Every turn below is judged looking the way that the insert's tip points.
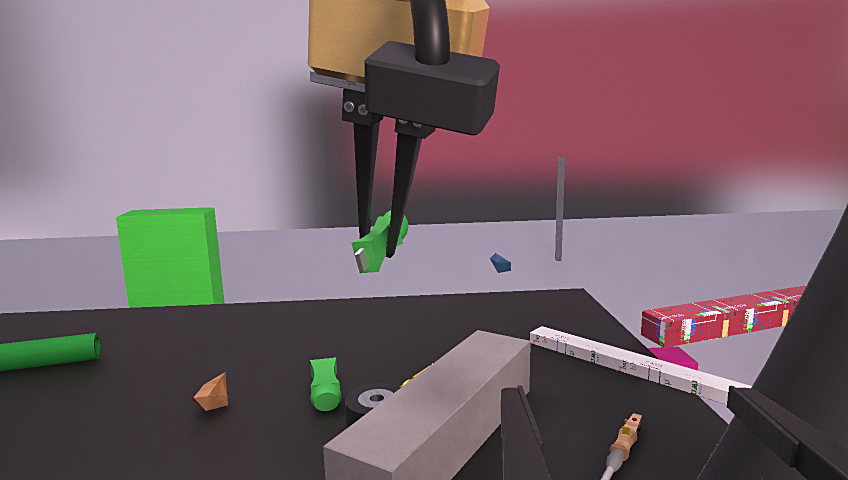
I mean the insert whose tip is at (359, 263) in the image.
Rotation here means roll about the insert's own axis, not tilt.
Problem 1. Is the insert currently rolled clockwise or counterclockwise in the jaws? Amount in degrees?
21° clockwise

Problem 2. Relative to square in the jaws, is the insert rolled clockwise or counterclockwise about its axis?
Clockwise
